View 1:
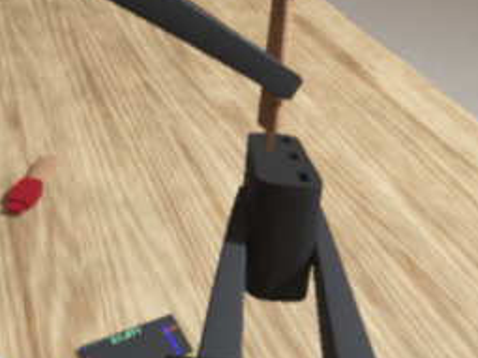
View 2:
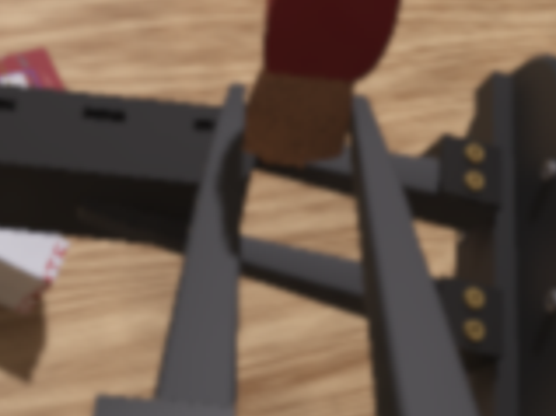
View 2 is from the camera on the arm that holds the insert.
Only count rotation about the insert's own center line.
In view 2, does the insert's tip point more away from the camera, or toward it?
Away

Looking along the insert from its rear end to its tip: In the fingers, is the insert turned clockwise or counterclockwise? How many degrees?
0°
